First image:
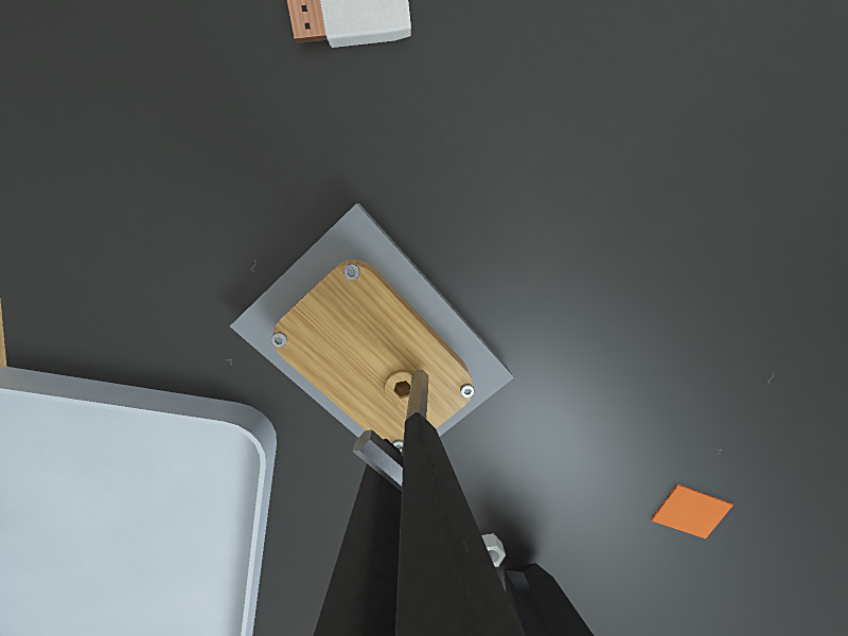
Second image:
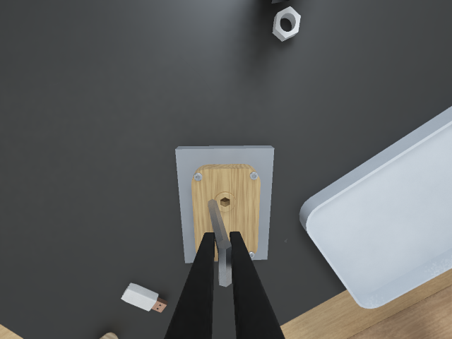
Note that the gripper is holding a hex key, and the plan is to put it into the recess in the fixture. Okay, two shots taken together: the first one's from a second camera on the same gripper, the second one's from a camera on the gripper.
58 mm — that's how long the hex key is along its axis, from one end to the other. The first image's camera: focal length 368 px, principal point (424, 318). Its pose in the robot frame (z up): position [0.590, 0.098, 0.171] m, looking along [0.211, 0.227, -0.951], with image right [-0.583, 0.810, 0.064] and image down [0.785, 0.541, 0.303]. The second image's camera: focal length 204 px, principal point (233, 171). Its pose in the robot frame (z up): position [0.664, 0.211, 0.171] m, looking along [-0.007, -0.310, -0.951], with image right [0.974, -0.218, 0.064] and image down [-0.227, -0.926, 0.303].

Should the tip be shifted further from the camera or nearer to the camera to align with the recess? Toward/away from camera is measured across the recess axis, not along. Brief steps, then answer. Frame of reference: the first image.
The first image: tip at (420, 376), recess at (402, 389)
The second image: tip at (212, 203), recess at (225, 202)
Let g be the gap along the axis, d the offset away from the first image's camera, and s the offset to the right in the first image
s ≈ 7.7 mm
In the first image it looks -5.3 mm out along the axis: 0.48 g + 0.88 d - 0.04 s = -5.3
In the second image it looks -0.2 mm out along the axis: 0.44 g - 0.68 d - 0.59 s = -0.2
Solving: g = 0.6 mm, d = -6.0 mm
Answer: further
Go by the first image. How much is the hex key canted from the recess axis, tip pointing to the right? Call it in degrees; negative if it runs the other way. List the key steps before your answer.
Tip at (420, 376)
20 mm back along its center line: (417, 405)
If it were straight, that would be at (423, 400)
The difference has a component of 6.1 px to the left
At about 2.71 px/mm, that's 6.1 / 2.71 = 2.3 mm
Its tail end leans asin(2.3 / 20) = 7° that way, so its tip points to the right
Answer: 7
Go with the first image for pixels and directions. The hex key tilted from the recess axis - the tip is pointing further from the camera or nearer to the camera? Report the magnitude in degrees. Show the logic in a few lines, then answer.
If it were straight, the hex key would be seen about 27° from end-on
It's seen about 33° from end-on
Its tail end leans 33 - 27 = 6° further from the camera, so its tip points nearer to the camera
Answer: nearer, 6 deg
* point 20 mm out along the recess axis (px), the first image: (403, 415)
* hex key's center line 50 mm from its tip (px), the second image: (223, 244)
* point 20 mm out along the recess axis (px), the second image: (225, 216)
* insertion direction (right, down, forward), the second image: [-0.06, -0.30, 0.95]
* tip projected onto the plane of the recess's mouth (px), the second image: (212, 202)
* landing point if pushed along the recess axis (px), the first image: (420, 375)
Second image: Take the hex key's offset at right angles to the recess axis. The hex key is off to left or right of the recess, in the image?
Left
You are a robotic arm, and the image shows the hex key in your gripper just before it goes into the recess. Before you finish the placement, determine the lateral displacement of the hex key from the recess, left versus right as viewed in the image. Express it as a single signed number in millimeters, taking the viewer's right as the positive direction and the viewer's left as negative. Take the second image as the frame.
-9.7 mm
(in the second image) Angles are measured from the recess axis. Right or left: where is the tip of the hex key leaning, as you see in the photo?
left
